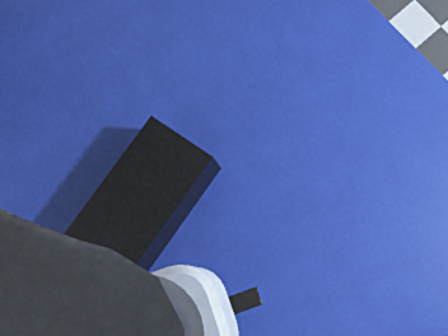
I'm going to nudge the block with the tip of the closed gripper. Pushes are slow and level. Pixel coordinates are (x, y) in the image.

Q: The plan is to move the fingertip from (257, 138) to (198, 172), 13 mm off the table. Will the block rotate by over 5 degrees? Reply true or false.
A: false
